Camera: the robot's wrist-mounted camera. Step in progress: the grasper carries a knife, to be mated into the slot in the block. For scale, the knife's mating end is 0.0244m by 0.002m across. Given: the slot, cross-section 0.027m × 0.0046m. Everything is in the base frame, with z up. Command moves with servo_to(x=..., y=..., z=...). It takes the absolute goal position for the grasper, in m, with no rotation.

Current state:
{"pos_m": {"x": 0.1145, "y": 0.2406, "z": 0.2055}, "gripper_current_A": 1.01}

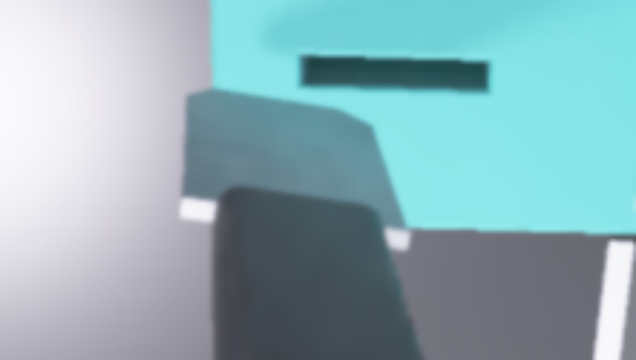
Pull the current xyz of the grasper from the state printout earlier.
{"x": 0.1145, "y": 0.2406, "z": 0.2055}
